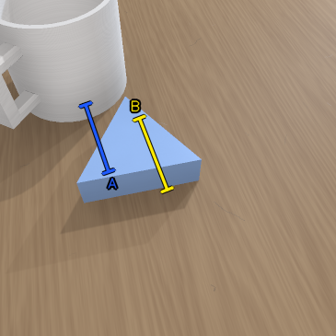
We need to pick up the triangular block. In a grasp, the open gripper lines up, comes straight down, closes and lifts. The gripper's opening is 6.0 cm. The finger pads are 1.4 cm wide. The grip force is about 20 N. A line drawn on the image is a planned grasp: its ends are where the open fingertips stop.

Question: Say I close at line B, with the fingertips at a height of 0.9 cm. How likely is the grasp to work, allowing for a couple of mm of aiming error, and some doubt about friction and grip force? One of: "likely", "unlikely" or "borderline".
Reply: unlikely
